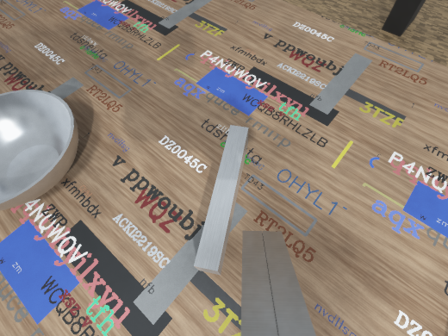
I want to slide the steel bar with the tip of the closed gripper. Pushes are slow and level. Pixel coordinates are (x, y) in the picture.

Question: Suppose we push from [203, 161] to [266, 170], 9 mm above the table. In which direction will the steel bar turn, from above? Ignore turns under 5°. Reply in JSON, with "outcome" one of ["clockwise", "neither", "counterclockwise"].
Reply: {"outcome": "clockwise"}
